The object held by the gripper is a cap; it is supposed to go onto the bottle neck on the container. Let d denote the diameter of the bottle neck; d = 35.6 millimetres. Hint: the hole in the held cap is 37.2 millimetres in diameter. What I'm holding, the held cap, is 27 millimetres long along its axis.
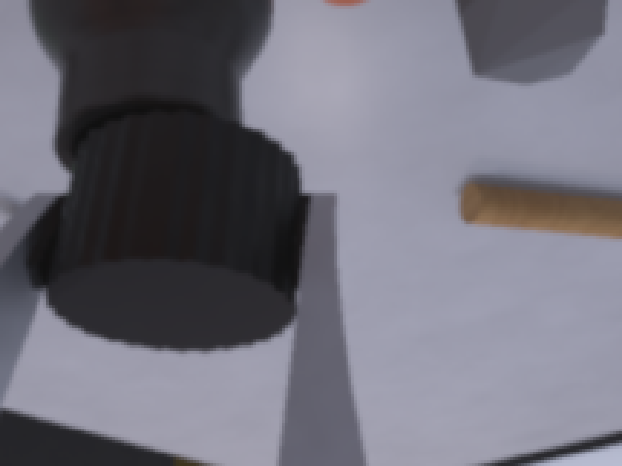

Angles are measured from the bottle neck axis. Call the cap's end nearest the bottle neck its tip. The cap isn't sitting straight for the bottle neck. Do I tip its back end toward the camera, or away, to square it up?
Toward

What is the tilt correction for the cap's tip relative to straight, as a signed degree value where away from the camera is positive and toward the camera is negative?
+2°

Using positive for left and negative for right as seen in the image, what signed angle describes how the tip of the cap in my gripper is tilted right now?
-7°

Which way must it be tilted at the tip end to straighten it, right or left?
left

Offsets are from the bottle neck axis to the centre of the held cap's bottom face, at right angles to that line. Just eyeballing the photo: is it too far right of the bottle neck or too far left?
It's too far right.

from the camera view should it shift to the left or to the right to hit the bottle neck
to the left
